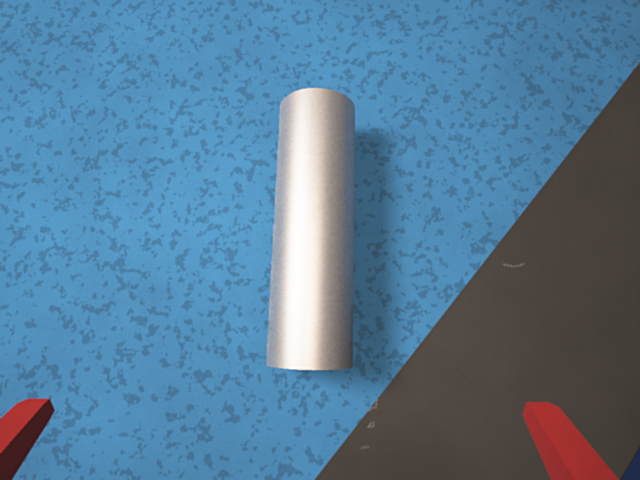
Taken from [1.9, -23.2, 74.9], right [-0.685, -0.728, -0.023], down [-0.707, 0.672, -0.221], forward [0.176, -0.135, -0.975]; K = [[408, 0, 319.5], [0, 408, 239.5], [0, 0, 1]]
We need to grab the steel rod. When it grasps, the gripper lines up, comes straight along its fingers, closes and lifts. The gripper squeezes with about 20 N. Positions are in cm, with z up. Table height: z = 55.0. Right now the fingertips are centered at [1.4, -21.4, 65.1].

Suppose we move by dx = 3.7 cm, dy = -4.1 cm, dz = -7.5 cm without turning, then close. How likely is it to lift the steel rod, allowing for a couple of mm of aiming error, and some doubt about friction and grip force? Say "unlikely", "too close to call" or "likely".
too close to call
